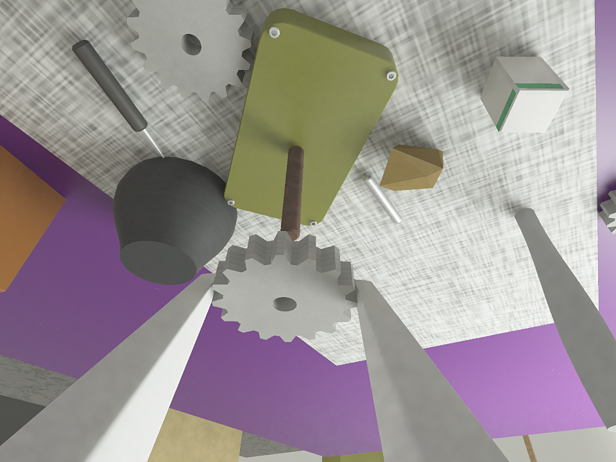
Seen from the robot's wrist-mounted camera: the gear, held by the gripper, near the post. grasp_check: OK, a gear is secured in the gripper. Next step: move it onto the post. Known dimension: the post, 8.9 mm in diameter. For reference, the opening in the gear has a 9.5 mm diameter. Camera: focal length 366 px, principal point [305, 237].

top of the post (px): [289, 236]
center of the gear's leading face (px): [286, 280]
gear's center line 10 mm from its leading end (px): [284, 301]
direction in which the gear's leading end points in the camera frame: [0.02, -0.70, 0.72]
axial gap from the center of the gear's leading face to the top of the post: 23.8 mm
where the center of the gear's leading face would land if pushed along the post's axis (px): [289, 236]
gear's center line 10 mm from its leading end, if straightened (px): [284, 302]
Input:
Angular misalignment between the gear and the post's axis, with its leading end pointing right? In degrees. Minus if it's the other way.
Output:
-0.2
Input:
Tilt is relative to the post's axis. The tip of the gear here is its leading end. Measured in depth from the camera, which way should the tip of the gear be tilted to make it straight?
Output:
Toward the camera
